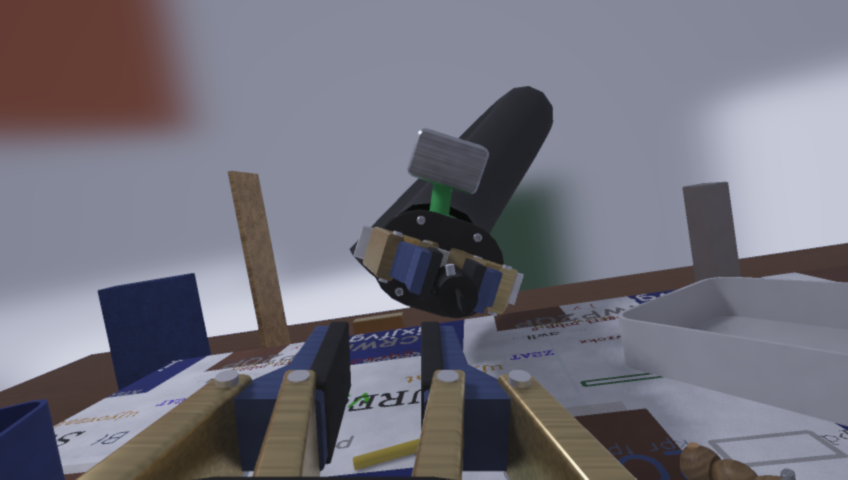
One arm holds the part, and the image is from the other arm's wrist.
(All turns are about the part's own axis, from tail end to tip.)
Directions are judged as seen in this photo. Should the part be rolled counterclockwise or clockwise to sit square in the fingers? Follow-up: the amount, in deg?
Clockwise, 27 degrees

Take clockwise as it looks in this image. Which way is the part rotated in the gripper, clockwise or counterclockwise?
Counterclockwise
